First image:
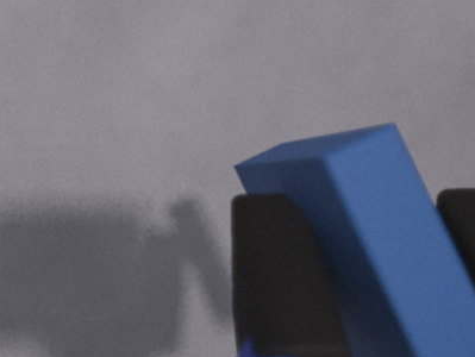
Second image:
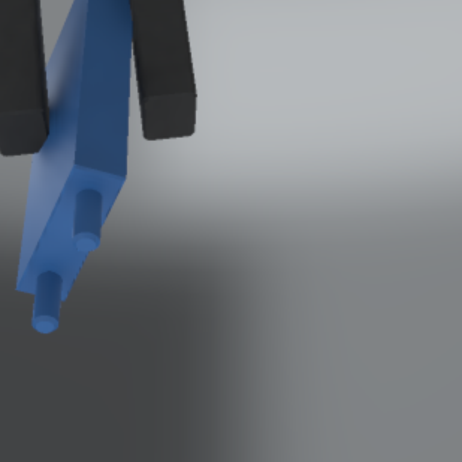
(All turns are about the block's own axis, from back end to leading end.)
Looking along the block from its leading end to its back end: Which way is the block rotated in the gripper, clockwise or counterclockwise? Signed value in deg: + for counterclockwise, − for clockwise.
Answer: -23
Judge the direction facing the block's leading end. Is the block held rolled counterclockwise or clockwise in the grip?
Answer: Clockwise
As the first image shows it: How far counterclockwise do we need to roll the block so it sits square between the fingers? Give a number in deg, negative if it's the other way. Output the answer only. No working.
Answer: -23
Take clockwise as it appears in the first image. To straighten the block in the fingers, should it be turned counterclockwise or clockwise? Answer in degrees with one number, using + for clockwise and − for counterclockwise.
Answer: 23
